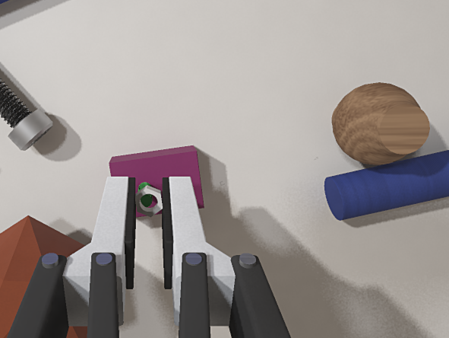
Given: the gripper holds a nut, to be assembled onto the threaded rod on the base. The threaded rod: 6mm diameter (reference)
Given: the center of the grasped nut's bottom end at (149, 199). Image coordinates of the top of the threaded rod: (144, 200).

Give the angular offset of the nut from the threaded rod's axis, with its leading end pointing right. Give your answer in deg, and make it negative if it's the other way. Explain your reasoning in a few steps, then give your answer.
Leading end at (149, 199)
10 mm back along its center line: (148, 206)
If it were straight, that would be at (149, 206)
The difference has a component of 1.0 px left
At about 2.8 px/mm, that's 1.0 / 2.8 = 0.4 mm
Its back end leans asin(0.4 / 10) = 2° that way, so its leading end points right
Answer: +2
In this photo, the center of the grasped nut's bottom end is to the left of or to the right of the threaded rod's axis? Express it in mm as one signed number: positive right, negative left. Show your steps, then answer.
Leading end at (149, 199), threaded rod at (144, 200)
Gap along the axis ≈ 3.7 mm
Pushed straight on, it lands at (149, 196)
Its miss has a component of 4.6 px right
Scale that way ≈ 2.58 px/mm
Offset = 4.6 / 2.58 = 1.8 mm
Answer: +1.8
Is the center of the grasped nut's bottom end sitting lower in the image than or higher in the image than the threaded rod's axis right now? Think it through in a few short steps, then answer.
Leading end at (149, 199), threaded rod at (144, 200)
Gap along the axis ≈ 3.7 mm
Pushed straight on, it lands at (149, 196)
Its miss has a component of 4.1 px toward the top of the picture
Scale that way ≈ 2.52 px/mm
Offset = 4.1 / 2.52 = 1.6 mm
Answer: Higher
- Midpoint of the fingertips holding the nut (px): (148, 198)
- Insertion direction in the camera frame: [0.00, -0.14, 0.99]
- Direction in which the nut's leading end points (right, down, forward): [0.03, -0.14, 0.99]
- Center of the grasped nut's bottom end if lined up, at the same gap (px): (144, 203)
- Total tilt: 2 deg
